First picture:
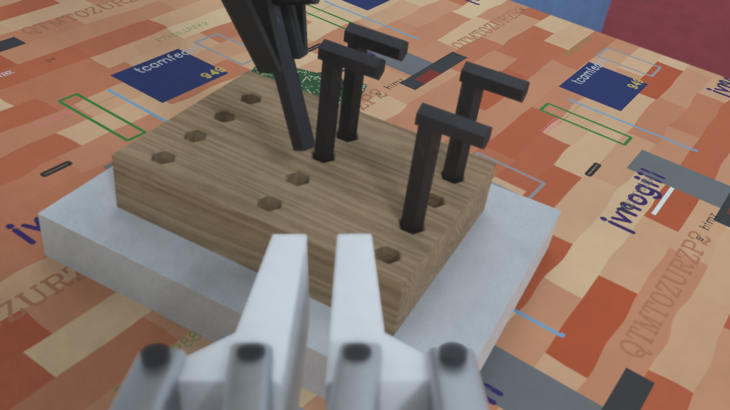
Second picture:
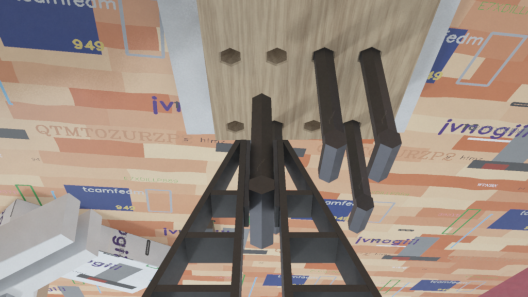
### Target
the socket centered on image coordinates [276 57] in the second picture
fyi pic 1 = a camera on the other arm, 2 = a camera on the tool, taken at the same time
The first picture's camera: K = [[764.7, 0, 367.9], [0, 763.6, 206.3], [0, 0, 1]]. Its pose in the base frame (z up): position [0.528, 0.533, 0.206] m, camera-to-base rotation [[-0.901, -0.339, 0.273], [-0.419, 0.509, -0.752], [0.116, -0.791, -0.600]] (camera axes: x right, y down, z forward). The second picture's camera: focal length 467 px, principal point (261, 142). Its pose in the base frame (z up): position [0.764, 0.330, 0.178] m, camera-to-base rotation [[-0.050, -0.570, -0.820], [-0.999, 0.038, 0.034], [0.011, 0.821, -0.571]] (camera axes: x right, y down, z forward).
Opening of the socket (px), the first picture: (297, 177)
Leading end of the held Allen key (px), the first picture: (304, 147)
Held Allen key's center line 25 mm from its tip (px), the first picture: (286, 78)
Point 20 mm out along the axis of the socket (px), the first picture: (301, 131)
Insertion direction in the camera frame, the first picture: [-0.12, 0.79, 0.60]
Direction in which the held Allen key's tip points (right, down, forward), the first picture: [0.19, 0.86, 0.47]
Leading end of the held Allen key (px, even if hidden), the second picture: (261, 101)
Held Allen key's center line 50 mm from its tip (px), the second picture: (261, 188)
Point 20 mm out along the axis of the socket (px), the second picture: (278, 95)
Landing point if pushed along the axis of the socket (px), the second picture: (261, 66)
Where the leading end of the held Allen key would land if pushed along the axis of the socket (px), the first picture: (300, 190)

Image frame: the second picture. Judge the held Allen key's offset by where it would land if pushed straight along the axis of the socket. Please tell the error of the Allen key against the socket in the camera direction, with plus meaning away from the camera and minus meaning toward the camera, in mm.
+4.9 mm

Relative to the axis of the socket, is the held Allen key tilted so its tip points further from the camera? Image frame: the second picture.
Yes

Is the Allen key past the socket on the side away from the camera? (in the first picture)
No

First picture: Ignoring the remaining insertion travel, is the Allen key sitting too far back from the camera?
No.
